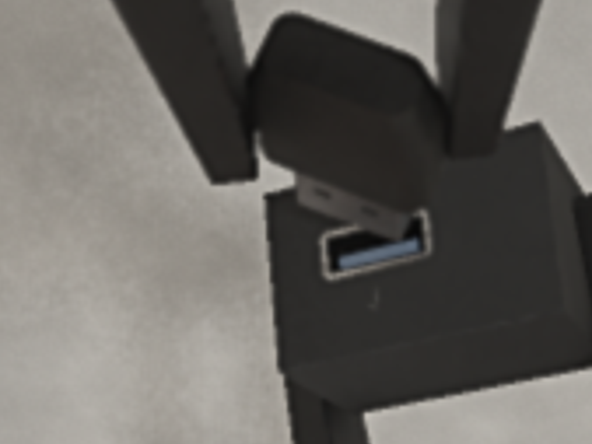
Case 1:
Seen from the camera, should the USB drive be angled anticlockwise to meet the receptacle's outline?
Yes
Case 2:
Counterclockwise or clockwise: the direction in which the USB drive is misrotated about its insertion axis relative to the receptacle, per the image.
clockwise
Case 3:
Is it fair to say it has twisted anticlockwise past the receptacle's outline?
No
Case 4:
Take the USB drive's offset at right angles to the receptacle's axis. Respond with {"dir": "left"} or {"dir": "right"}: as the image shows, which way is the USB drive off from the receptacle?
{"dir": "right"}
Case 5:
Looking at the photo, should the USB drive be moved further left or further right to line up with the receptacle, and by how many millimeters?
Further left, 1.8 mm
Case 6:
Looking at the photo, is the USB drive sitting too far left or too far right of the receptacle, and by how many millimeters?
Too far right, 1.8 mm
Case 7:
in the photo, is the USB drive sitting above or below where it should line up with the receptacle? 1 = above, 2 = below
1
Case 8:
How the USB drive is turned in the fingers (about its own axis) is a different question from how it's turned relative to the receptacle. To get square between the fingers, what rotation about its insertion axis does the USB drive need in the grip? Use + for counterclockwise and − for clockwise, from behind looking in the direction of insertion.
29°
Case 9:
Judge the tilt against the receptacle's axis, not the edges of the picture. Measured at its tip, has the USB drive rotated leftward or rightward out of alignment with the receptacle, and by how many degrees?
Leftward, 20°
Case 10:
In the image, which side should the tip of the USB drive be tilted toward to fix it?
Right
